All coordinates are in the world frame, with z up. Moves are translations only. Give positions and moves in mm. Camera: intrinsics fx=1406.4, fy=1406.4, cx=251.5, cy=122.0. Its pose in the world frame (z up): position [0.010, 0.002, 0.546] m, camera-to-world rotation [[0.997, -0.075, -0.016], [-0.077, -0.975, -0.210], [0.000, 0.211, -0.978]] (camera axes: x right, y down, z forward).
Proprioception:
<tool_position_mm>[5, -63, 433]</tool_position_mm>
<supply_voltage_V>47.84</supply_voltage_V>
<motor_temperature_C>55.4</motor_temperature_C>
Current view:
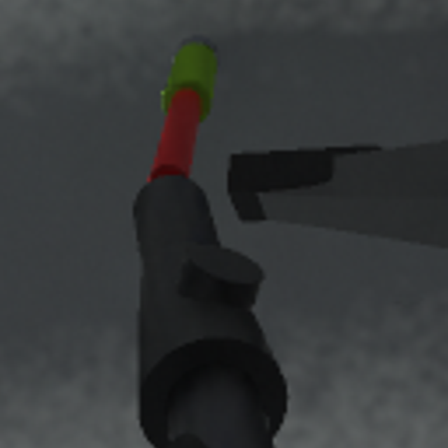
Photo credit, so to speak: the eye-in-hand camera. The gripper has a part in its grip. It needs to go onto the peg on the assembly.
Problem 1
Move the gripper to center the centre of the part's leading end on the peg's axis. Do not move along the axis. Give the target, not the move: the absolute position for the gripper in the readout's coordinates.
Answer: [4, -63, 433]
